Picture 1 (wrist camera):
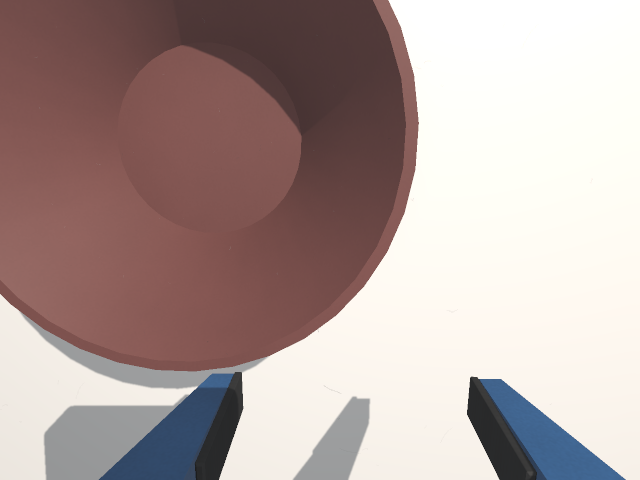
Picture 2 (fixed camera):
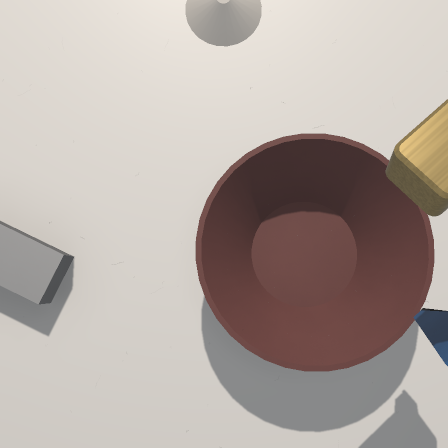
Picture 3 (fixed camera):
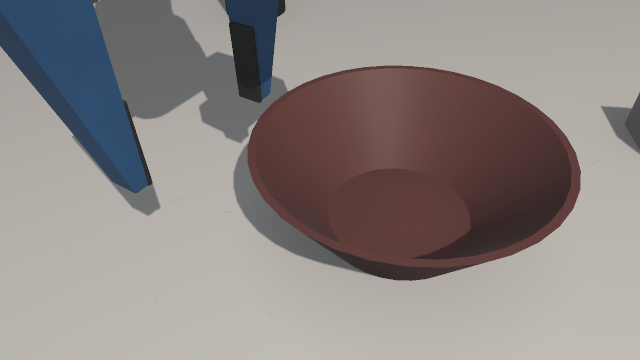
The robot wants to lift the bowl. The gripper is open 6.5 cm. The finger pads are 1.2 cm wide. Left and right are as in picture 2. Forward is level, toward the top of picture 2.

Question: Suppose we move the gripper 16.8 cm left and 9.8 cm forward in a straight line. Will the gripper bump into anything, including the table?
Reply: No
